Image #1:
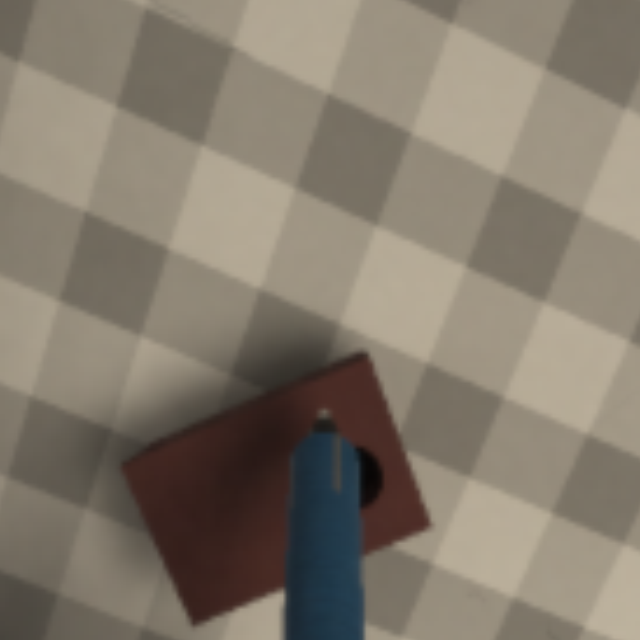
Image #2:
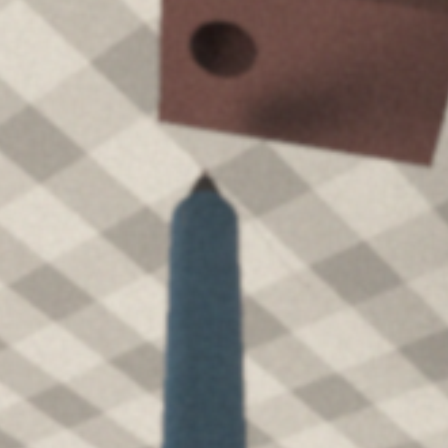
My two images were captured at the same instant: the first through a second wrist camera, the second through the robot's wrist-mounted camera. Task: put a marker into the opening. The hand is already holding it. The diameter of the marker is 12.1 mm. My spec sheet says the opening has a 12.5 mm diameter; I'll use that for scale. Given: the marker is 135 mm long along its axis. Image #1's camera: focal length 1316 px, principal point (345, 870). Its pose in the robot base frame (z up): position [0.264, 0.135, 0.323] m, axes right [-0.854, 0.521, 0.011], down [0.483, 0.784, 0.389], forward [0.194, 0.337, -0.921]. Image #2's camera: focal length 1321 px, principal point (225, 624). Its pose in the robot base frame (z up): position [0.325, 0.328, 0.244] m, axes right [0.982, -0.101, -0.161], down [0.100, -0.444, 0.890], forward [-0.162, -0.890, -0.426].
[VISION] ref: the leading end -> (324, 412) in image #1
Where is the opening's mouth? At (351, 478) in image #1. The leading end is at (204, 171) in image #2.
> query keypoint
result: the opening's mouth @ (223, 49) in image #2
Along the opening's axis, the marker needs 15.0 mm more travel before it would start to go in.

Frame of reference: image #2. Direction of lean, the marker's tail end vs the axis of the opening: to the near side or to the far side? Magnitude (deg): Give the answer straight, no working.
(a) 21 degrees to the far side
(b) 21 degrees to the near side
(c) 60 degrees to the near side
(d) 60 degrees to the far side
b
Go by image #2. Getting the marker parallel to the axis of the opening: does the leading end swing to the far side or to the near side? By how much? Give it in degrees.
21 degrees to the near side
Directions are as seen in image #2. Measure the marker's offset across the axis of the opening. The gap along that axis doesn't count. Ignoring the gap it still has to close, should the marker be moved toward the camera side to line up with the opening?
Yes
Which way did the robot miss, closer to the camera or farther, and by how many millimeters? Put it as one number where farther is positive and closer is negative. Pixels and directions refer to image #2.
+14.3 mm
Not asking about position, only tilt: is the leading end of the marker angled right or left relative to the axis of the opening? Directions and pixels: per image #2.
Left
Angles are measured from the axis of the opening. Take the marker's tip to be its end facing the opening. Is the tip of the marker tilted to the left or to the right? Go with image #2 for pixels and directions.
The tip is tilted to the left.
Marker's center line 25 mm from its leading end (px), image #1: (324, 480)
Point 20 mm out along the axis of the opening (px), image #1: (353, 491)
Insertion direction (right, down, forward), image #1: [-0.01, -0.39, 0.92]
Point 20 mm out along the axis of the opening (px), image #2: (204, 131)
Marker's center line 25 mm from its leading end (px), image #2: (204, 238)
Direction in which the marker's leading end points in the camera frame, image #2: [-0.01, -0.70, 0.71]
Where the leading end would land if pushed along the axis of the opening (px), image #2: (218, 111)
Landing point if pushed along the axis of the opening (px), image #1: (324, 406)
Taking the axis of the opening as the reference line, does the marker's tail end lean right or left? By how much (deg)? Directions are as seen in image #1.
0 degrees
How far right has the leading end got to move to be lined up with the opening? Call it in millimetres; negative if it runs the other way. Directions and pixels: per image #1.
5.3
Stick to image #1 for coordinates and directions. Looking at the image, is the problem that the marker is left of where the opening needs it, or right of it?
It's left of it.
